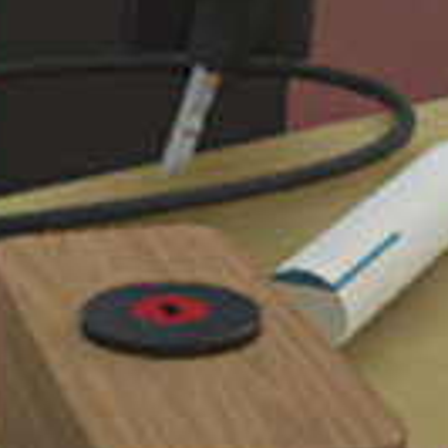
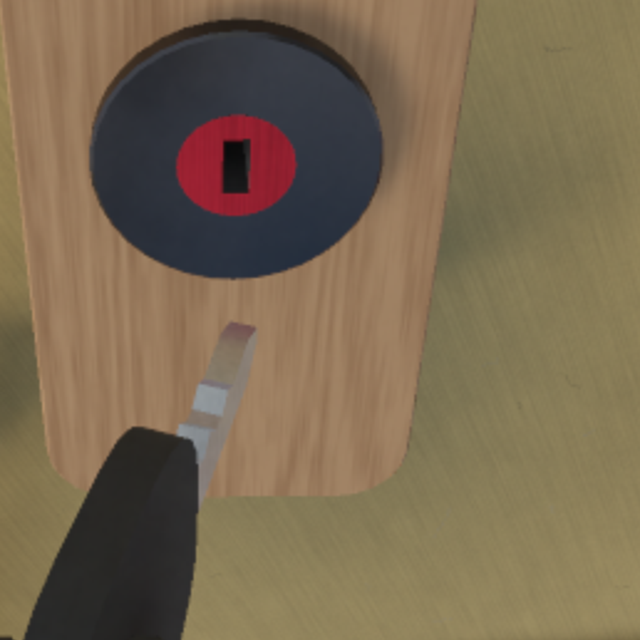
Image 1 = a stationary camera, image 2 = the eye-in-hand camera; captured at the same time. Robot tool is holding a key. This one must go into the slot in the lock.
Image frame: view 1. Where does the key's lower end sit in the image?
(170, 179)
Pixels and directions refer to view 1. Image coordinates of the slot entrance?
(170, 309)
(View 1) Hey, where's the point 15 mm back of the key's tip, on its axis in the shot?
(201, 91)
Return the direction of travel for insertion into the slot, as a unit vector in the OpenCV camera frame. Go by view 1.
[0.06, 0.92, 0.39]
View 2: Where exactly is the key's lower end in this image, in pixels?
(243, 332)
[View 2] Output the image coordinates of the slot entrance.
(236, 166)
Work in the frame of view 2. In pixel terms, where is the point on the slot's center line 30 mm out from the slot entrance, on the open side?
(255, 378)
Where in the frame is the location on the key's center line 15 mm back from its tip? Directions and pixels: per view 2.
(190, 462)
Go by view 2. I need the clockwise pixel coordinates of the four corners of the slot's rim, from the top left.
(222, 139), (250, 139), (249, 193), (222, 193)
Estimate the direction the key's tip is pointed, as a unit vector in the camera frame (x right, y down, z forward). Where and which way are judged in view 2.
[0.31, -0.49, 0.82]
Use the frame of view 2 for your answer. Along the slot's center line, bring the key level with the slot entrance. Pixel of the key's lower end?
(231, 192)
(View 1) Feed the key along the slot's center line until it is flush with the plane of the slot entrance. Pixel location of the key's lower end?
(167, 303)
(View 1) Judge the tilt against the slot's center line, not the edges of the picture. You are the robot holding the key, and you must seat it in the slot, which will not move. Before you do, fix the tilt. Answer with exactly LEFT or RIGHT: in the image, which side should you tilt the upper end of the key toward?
LEFT
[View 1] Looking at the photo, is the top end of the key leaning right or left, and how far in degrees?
Right, 18°
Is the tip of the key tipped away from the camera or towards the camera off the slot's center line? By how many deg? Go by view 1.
4° towards
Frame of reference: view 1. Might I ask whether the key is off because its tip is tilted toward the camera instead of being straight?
Yes
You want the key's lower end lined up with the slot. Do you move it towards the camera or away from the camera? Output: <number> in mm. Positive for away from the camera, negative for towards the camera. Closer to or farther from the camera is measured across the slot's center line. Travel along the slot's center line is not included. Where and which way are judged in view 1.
-3
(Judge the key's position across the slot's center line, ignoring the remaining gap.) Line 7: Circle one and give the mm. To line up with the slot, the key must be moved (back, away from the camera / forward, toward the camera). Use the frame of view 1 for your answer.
Forward, toward the camera, 3 mm
